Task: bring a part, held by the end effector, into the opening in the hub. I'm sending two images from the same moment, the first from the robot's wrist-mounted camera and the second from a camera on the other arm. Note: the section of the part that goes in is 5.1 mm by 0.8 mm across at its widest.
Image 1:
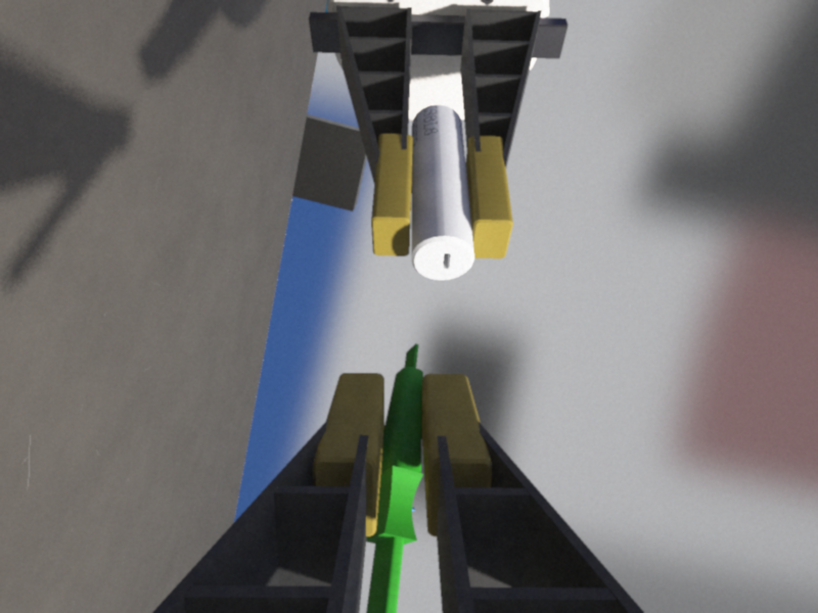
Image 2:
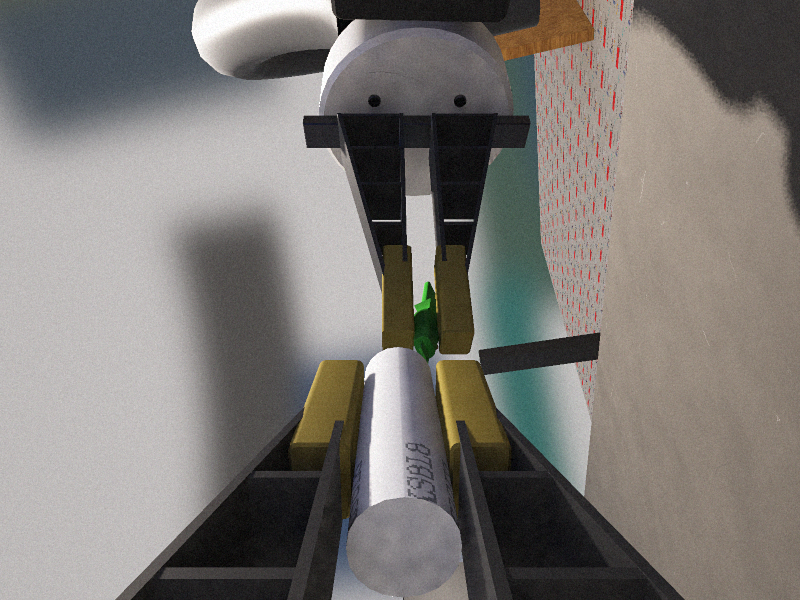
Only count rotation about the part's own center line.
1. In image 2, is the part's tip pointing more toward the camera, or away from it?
toward
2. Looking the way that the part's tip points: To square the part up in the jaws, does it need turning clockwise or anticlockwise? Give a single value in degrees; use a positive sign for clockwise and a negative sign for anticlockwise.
-26
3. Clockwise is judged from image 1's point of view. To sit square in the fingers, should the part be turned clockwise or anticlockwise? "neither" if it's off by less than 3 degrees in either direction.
anticlockwise
